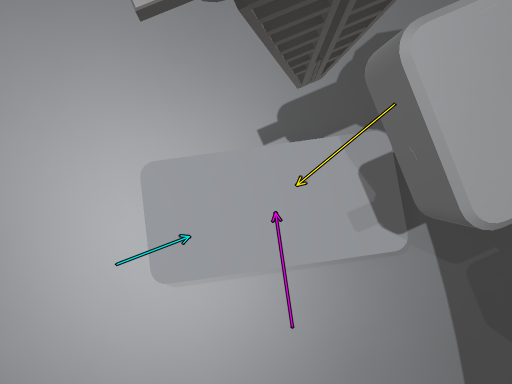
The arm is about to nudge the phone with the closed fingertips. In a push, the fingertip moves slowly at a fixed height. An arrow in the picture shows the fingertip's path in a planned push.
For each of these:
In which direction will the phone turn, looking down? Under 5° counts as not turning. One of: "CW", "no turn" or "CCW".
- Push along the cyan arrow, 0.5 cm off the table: no turn
